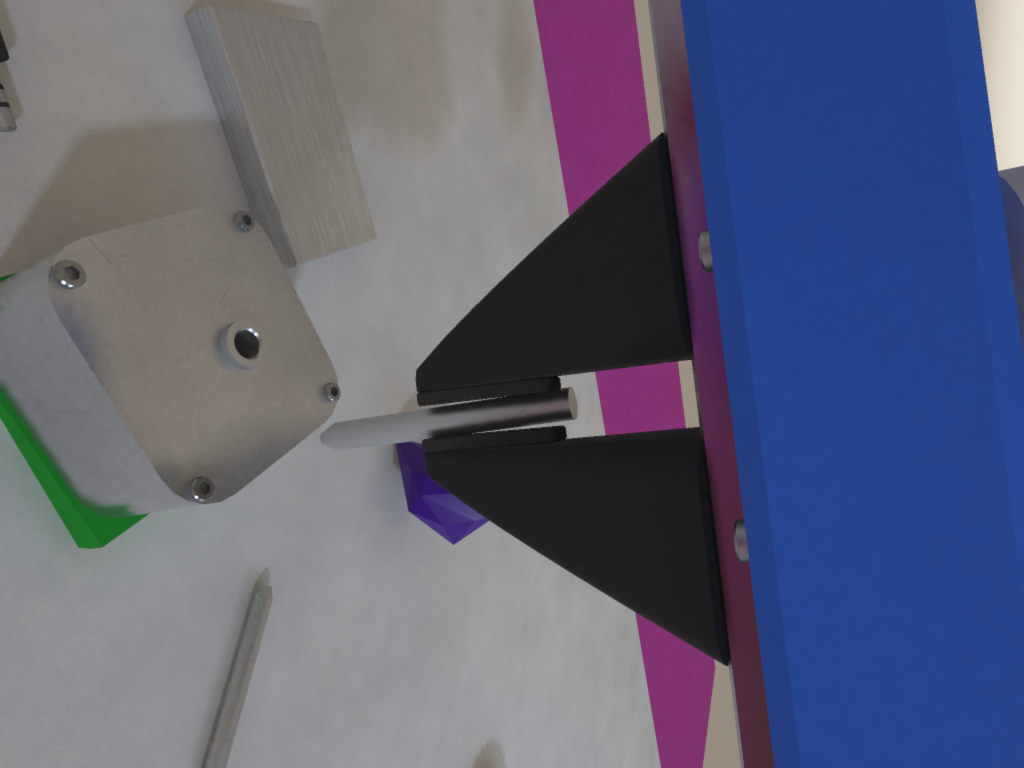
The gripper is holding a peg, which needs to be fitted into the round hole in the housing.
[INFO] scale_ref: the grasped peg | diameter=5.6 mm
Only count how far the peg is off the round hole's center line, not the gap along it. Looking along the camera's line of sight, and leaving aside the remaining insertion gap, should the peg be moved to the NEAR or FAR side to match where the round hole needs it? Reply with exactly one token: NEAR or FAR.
FAR

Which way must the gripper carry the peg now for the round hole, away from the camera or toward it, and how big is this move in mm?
Away from the camera, 9.6 mm.

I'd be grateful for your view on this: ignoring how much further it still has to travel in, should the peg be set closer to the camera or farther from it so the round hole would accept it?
farther

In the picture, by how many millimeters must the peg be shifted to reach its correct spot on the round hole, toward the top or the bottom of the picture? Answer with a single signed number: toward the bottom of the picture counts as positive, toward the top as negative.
-23.2 mm

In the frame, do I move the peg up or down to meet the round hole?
up

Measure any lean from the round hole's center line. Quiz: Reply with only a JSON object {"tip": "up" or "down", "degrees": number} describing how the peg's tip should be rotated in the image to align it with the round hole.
{"tip": "down", "degrees": 4}

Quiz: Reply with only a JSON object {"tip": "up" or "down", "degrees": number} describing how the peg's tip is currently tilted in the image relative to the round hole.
{"tip": "up", "degrees": 4}

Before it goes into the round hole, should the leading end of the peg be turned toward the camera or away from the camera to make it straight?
away

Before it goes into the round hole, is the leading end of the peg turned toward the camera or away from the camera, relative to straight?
toward

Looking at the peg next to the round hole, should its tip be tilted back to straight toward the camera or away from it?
Its tip should be tilted back away from the camera.
